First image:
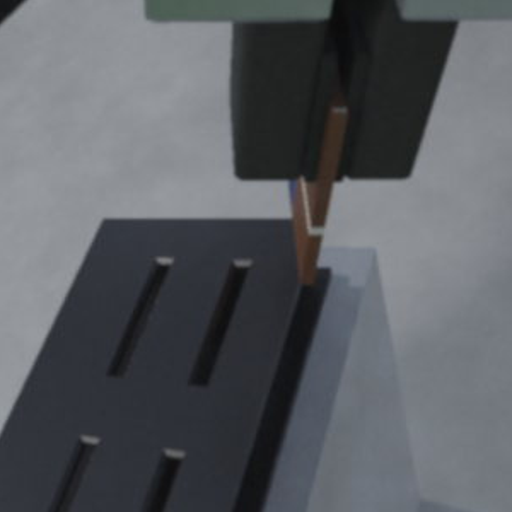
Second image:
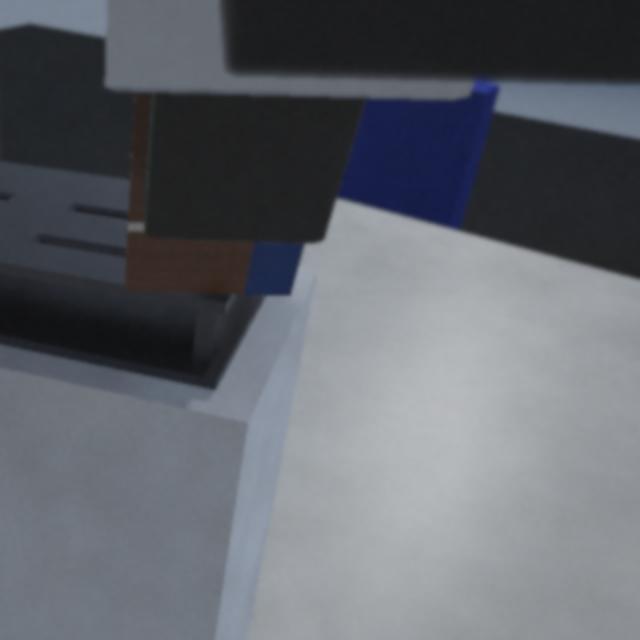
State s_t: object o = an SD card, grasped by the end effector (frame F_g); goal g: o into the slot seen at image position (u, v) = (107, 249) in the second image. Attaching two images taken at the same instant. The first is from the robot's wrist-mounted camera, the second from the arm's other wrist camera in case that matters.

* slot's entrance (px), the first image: (221, 320)
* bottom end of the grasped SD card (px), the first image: (299, 232)
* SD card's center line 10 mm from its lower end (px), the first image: (307, 186)
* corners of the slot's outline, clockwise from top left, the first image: (235, 263), (248, 263), (205, 383), (192, 381)
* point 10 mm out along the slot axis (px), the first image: (202, 281)
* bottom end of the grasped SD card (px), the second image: (207, 289)
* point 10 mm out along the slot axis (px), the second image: (108, 187)
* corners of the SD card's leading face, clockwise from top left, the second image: (124, 281), (289, 287), (290, 297), (124, 292)
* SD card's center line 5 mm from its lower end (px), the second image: (211, 263)
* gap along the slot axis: 0.5 mm
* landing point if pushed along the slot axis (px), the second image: (206, 292)
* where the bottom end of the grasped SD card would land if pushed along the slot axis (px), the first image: (300, 234)

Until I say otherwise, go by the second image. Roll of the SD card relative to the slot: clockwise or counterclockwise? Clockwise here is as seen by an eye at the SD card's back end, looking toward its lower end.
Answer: counterclockwise

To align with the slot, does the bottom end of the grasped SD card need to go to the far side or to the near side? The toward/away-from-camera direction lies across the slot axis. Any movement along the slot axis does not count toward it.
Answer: far side

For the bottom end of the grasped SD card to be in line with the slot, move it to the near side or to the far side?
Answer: far side

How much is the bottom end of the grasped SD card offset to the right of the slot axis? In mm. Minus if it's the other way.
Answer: +15.6

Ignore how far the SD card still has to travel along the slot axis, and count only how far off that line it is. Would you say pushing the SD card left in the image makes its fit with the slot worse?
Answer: No

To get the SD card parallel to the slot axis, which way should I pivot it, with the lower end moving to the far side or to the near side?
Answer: near side

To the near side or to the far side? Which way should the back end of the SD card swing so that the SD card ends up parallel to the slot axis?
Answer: far side
